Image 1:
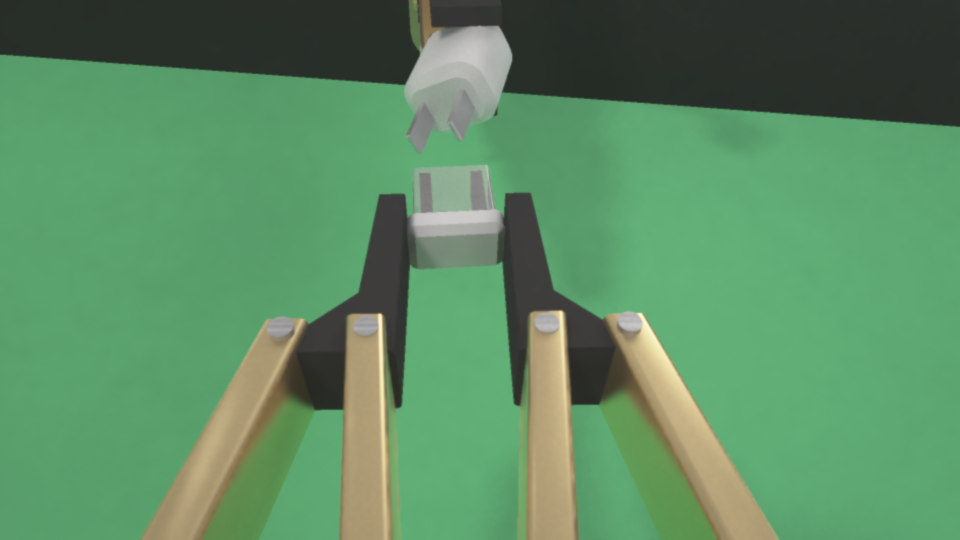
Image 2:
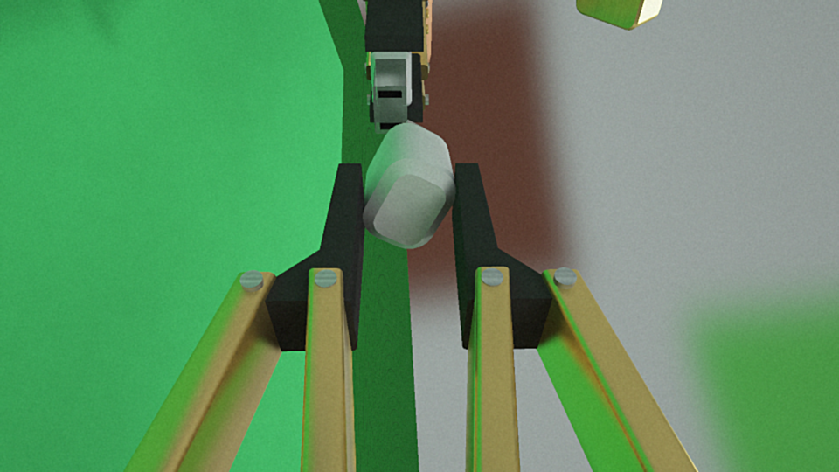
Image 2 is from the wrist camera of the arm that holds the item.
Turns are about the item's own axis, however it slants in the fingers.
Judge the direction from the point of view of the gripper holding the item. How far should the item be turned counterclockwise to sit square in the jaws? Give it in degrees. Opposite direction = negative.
28
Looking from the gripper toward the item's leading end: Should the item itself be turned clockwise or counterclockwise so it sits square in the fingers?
Counterclockwise
